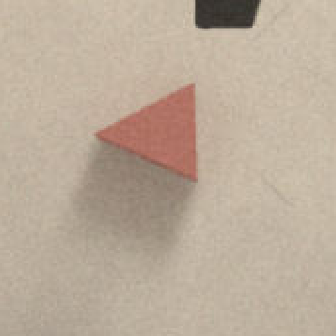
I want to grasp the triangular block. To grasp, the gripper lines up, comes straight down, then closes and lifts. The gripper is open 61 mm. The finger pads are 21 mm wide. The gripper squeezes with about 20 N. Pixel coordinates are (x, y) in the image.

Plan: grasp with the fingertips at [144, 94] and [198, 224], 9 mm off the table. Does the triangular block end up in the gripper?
Yes.
